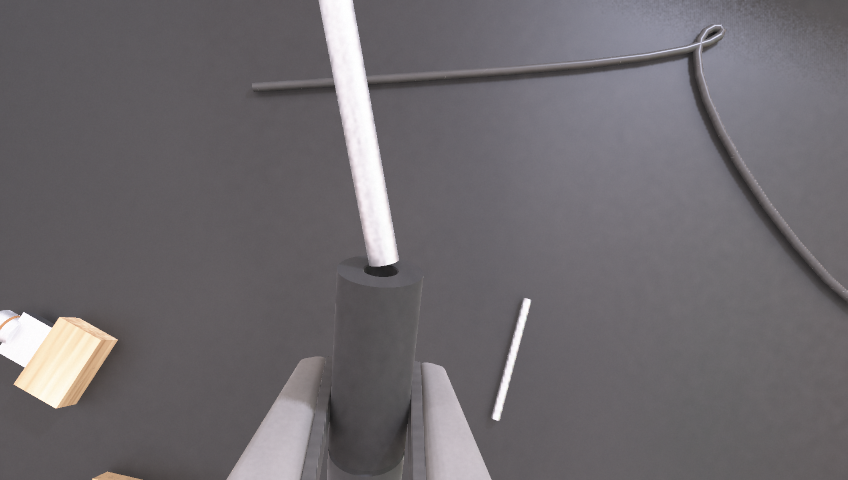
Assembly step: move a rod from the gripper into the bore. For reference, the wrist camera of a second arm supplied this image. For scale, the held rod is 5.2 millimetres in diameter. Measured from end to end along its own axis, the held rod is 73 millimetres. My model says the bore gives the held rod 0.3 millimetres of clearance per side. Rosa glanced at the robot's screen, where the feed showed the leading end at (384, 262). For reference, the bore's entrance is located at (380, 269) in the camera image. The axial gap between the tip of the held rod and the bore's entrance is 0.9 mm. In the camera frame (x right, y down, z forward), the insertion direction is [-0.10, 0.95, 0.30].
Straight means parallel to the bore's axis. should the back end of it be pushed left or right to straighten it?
right

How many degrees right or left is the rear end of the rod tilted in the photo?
15° left.

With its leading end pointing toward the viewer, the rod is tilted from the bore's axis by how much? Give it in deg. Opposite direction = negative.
+7

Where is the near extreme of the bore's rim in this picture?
(380, 276)

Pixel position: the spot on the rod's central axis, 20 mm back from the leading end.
(362, 145)

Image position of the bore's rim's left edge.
(363, 268)

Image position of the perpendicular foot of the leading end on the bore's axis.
(381, 265)

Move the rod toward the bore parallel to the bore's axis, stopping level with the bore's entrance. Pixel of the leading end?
(383, 266)
